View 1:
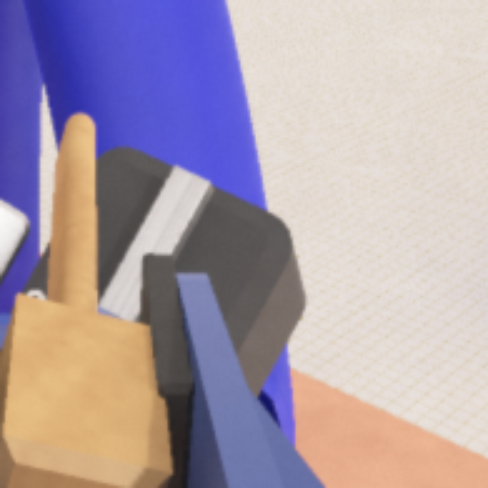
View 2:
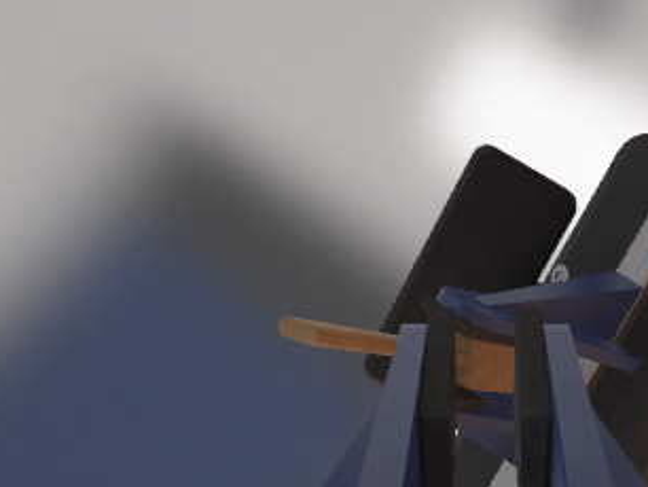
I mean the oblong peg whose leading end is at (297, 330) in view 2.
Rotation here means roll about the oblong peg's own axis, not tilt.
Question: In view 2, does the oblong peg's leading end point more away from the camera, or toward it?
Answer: toward
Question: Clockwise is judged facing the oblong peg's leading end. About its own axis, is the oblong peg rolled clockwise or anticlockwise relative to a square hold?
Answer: anticlockwise
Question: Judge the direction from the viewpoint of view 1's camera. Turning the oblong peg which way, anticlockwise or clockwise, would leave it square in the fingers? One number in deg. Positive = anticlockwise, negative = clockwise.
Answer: 15.3
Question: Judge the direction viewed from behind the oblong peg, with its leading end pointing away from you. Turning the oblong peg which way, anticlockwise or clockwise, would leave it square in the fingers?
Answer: anticlockwise
